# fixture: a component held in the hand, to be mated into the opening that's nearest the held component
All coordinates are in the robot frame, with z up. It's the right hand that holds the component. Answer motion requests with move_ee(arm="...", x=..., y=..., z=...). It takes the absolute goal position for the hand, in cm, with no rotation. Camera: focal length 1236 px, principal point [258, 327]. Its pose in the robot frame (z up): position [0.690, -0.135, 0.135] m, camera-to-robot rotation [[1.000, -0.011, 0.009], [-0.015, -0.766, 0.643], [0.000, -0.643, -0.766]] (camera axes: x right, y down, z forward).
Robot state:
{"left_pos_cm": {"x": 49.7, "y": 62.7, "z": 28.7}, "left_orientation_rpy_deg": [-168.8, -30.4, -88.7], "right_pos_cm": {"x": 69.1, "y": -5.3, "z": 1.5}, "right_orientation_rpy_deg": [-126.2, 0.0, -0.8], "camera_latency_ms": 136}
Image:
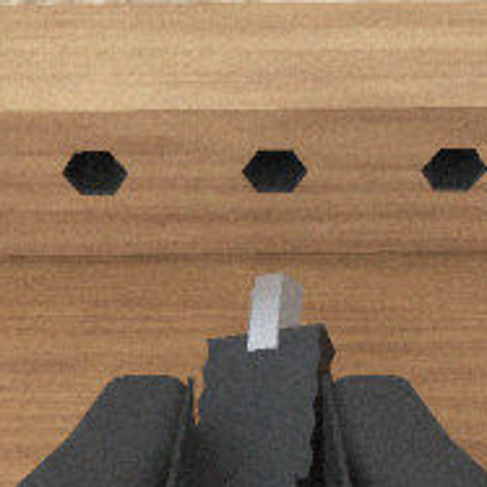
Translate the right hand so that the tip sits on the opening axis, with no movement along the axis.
move_ee(arm="right", x=69.1, y=-5.3, z=1.8)
